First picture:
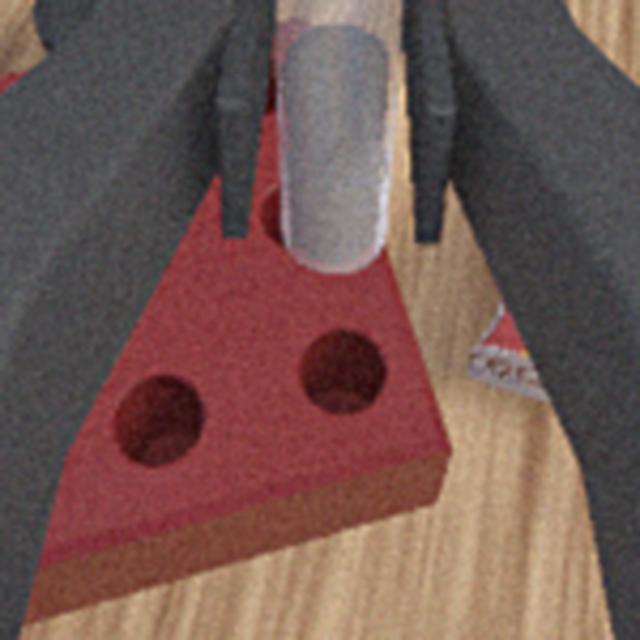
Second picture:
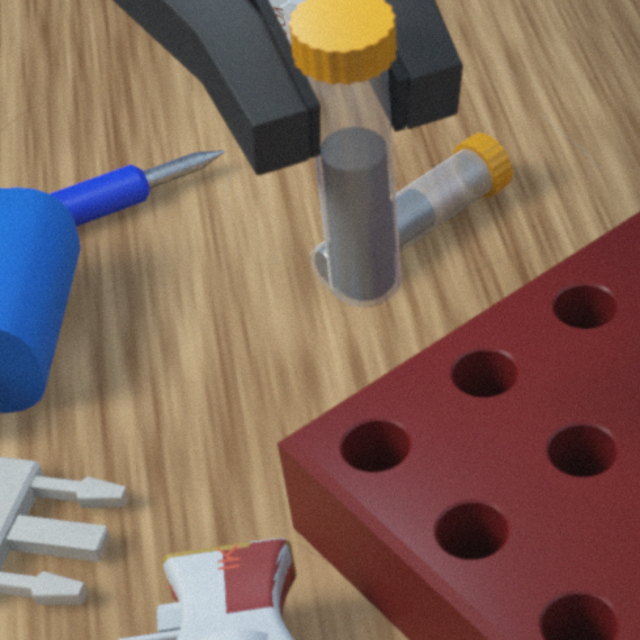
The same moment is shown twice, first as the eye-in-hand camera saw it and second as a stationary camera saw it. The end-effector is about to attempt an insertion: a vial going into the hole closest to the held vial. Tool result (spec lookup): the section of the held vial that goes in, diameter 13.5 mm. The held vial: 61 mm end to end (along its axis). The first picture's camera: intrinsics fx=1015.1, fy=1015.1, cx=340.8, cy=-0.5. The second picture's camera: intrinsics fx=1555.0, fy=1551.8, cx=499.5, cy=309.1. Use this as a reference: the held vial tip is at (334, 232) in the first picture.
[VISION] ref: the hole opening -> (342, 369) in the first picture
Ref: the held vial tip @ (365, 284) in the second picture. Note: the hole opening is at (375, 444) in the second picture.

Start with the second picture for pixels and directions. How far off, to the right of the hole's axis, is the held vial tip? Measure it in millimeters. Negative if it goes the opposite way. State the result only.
2

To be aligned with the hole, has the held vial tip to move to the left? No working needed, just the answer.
Yes

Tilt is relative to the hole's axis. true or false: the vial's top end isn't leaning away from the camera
true

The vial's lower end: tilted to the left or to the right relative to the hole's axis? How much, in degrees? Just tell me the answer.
Left, 1°

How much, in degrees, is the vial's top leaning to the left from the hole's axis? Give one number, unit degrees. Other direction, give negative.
-1
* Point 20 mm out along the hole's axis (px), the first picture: (344, 316)
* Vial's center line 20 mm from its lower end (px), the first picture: (336, 139)
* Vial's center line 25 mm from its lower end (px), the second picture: (357, 186)
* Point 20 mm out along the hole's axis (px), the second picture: (367, 378)
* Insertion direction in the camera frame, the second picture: [0.03, 0.72, 0.69]
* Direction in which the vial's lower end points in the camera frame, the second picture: [0.00, 0.68, 0.73]
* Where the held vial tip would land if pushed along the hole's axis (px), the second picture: (384, 441)
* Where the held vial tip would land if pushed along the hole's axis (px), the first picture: (330, 368)
